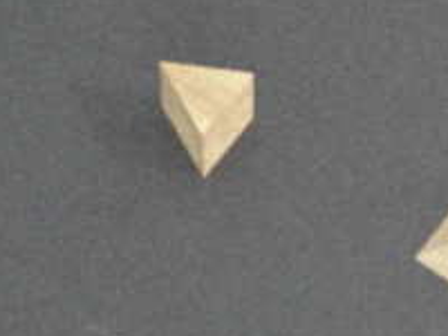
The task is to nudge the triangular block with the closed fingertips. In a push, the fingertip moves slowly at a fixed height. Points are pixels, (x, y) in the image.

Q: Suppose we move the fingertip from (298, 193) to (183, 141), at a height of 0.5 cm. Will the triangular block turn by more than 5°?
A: Yes.

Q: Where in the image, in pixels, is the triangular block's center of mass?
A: (205, 112)

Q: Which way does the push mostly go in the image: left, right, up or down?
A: left
